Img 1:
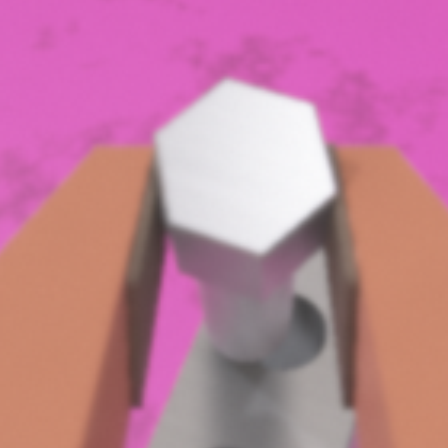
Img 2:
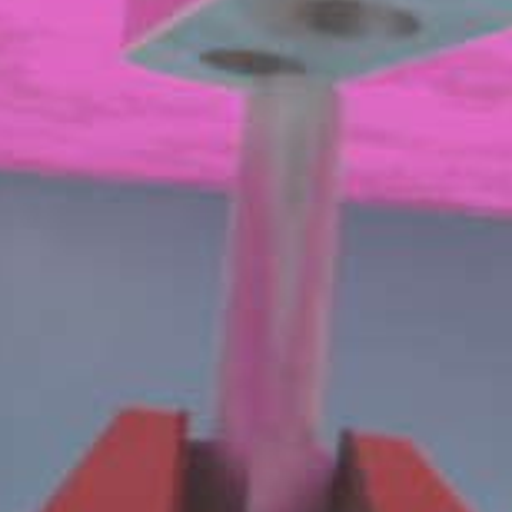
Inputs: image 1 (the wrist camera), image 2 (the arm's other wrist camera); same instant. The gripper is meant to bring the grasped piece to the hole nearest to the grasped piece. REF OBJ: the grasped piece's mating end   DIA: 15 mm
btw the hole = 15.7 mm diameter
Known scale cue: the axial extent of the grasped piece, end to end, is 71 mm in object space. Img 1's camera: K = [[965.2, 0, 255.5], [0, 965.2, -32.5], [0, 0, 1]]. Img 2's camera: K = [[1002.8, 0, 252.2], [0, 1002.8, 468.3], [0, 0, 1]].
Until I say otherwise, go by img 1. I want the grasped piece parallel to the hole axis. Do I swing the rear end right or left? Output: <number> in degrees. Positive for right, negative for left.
0
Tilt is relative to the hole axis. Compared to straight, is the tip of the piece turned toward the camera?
No
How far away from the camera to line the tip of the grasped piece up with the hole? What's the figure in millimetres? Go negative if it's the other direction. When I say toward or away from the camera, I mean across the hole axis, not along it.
0
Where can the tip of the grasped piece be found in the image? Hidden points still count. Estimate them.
(247, 316)
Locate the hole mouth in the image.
(283, 329)
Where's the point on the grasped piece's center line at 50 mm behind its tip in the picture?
(245, 221)
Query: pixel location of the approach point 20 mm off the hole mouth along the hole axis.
(285, 258)
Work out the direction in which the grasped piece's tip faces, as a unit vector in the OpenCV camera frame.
[0.00, 0.55, 0.84]
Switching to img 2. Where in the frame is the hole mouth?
(252, 64)
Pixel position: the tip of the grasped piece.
(293, 103)
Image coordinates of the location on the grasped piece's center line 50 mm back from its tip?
(262, 441)
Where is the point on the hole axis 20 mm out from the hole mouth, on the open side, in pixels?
(236, 207)
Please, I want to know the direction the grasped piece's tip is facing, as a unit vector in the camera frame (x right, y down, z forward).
[0.09, -0.98, 0.19]
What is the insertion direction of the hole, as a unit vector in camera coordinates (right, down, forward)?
[0.12, -0.98, -0.17]
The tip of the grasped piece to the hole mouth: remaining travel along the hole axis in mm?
5 mm
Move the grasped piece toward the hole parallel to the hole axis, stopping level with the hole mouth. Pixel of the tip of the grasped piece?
(297, 70)
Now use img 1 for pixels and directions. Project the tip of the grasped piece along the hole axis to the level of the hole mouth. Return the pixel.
(247, 331)
